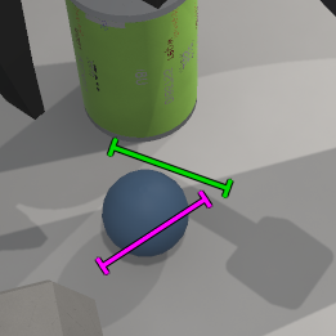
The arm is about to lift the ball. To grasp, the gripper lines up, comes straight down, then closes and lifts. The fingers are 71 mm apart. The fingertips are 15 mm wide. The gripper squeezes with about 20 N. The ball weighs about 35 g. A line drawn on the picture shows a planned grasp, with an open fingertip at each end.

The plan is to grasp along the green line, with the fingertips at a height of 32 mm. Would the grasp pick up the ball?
No.
